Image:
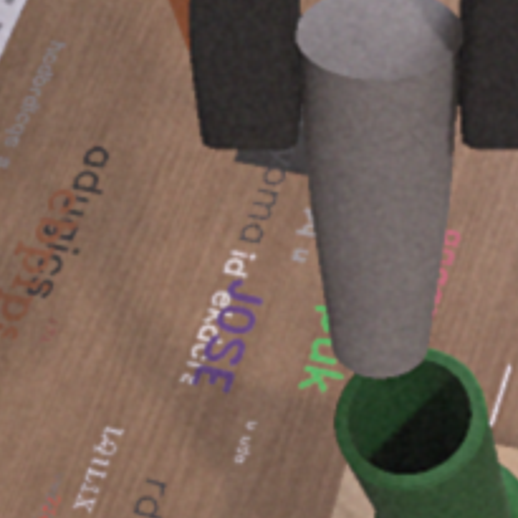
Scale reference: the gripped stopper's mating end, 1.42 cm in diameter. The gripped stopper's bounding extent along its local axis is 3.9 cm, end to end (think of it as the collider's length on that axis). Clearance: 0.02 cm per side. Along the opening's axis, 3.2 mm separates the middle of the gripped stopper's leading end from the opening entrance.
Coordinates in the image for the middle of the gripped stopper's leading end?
(379, 342)
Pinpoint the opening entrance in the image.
(409, 415)
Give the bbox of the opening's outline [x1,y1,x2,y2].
[347, 358, 471, 475]
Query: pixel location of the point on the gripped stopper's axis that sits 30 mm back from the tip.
(379, 115)
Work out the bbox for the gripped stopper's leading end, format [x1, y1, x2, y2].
[331, 308, 428, 377]
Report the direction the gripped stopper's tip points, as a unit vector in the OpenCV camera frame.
[0.00, 0.61, 0.79]
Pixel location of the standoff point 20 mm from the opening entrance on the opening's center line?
(379, 340)
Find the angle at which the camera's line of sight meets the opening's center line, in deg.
24°
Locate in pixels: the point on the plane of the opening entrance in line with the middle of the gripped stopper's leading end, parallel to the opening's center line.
(384, 353)
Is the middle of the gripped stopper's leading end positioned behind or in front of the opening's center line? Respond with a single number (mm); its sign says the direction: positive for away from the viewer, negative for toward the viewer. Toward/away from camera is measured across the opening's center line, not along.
+9
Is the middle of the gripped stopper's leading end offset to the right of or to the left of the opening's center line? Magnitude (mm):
0 mm
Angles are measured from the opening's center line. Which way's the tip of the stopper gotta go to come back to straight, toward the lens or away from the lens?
Away
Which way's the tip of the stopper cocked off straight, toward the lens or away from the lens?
Toward
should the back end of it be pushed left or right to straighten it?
left
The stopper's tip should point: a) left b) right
b
